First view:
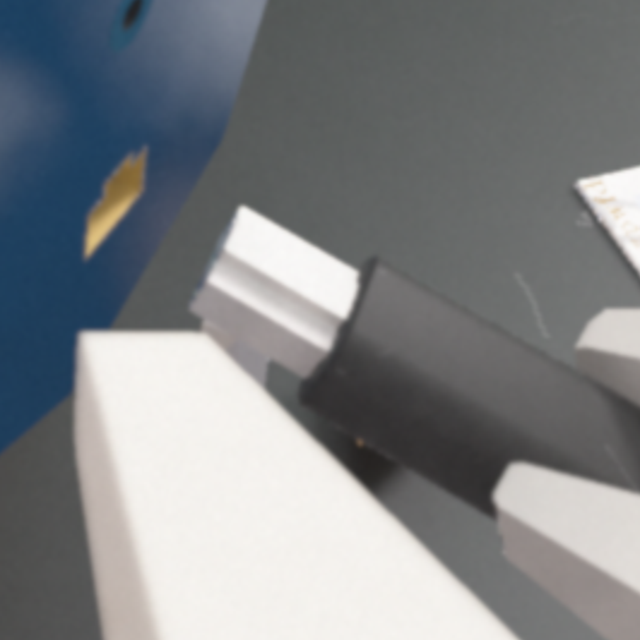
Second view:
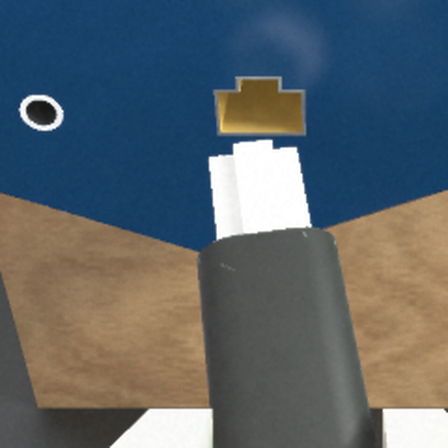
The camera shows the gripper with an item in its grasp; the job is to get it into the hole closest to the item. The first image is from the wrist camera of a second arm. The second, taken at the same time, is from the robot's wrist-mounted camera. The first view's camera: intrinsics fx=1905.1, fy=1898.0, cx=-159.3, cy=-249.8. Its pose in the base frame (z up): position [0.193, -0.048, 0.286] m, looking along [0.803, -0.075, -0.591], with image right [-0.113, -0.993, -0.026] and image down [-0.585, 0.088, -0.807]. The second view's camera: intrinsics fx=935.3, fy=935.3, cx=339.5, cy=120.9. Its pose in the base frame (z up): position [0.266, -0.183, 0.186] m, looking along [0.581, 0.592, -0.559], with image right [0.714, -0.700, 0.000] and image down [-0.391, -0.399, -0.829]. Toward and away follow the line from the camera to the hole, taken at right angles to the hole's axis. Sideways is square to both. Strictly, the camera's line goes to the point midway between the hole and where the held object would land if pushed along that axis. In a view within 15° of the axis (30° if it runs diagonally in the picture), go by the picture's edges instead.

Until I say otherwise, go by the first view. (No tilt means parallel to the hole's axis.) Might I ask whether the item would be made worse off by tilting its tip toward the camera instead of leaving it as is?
Yes

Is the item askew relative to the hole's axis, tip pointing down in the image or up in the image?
up

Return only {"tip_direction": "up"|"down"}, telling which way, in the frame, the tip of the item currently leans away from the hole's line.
{"tip_direction": "up"}
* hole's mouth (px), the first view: (115, 203)
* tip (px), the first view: (214, 256)
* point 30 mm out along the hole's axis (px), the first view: (351, 330)
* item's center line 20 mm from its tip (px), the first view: (374, 350)
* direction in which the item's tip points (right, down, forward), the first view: [-0.86, -0.47, 0.21]
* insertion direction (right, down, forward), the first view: [-0.79, -0.35, 0.51]
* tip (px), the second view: (253, 166)
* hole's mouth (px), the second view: (260, 112)
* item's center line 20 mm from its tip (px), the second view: (272, 295)
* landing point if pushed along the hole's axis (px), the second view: (260, 112)
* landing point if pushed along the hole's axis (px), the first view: (115, 203)
